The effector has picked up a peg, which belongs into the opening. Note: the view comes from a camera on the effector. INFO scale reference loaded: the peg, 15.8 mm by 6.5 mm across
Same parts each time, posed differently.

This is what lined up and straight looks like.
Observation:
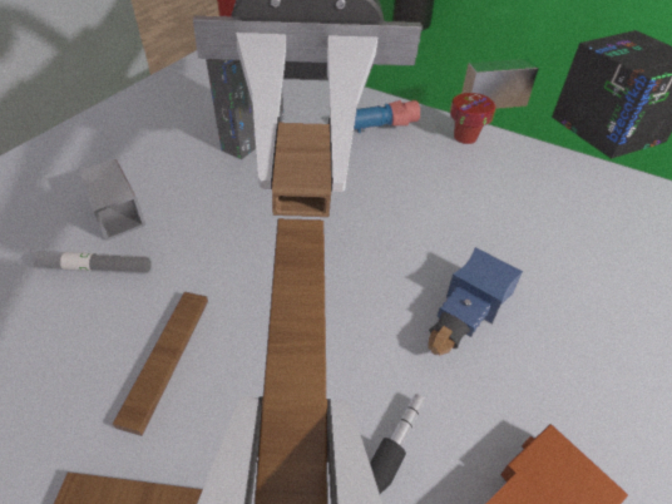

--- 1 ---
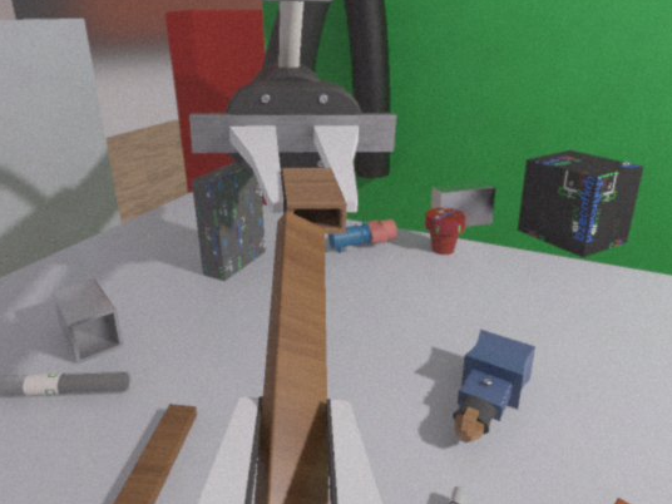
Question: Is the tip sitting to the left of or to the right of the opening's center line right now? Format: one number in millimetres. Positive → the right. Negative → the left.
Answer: -5.8

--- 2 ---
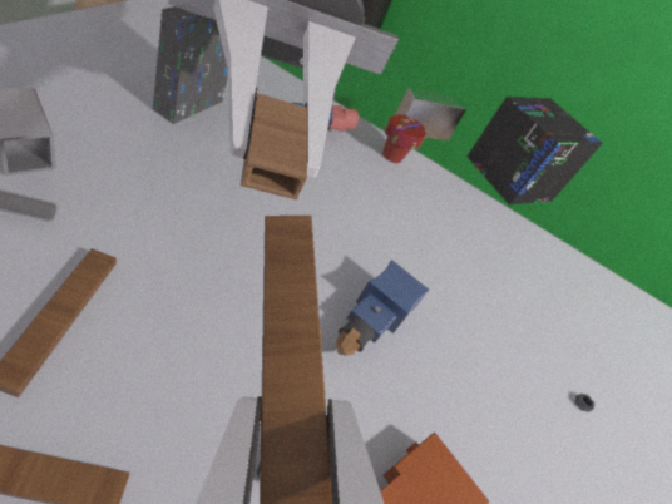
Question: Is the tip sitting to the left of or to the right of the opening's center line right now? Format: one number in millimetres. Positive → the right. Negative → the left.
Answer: +5.8

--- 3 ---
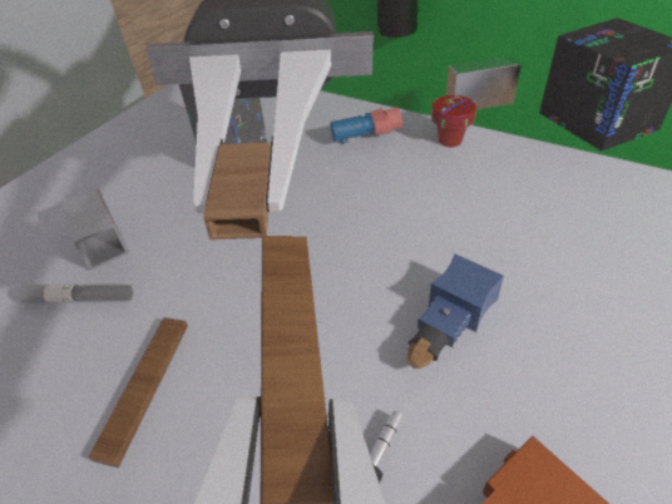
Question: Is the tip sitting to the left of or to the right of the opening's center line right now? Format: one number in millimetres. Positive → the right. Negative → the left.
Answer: +17.4

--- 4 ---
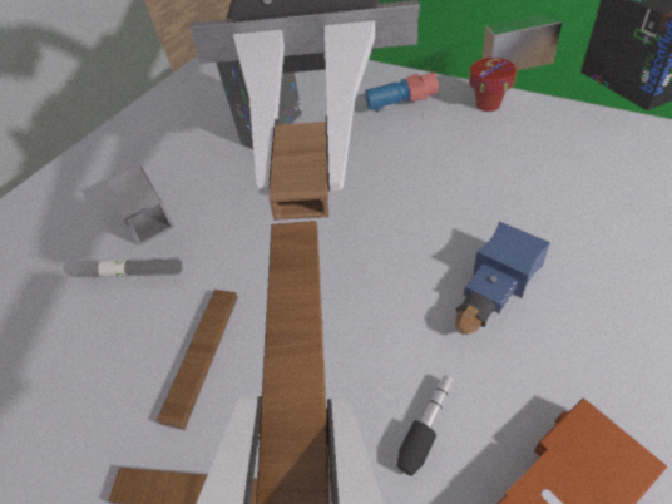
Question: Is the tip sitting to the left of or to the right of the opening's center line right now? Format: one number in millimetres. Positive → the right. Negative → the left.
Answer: -1.4

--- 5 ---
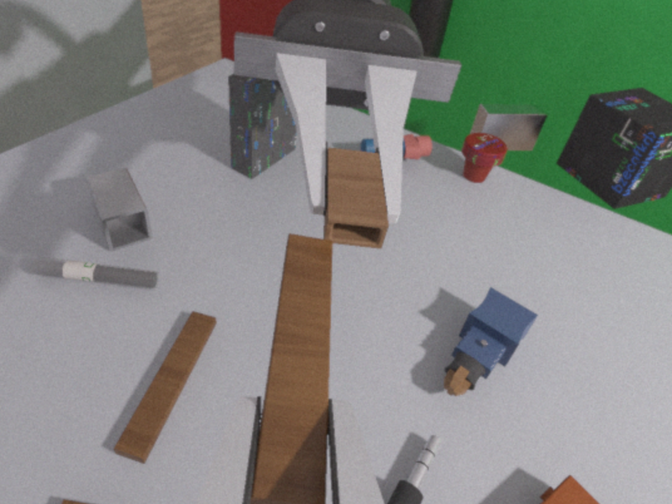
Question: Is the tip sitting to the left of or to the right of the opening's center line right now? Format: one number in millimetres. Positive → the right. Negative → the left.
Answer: -16.1

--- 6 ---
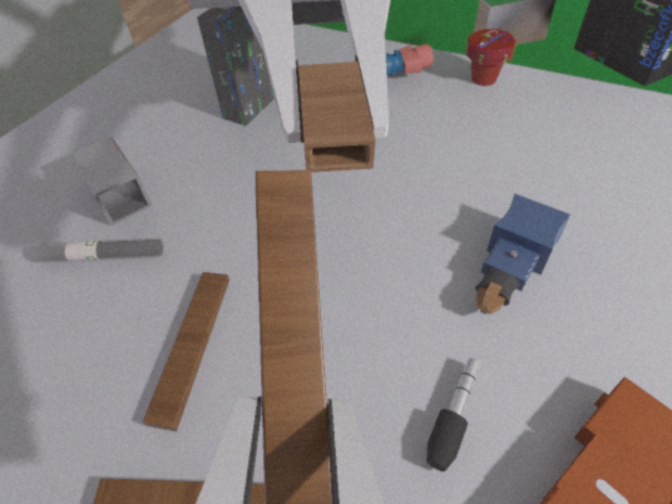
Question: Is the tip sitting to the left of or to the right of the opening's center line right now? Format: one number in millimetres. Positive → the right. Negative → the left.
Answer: -17.0

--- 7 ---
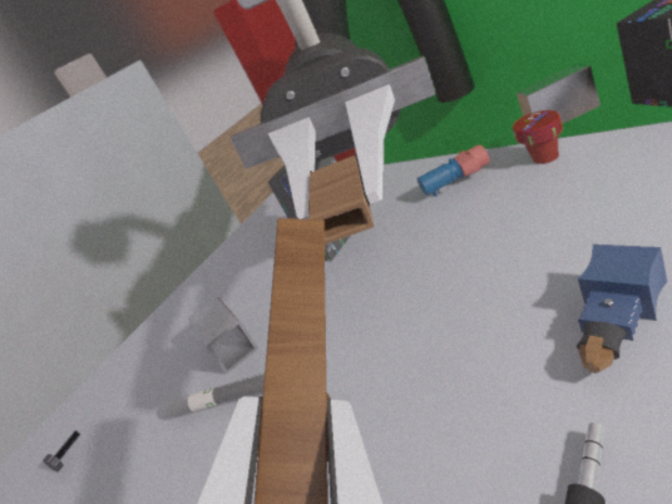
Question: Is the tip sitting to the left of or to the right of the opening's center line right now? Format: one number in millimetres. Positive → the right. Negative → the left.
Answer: -14.3
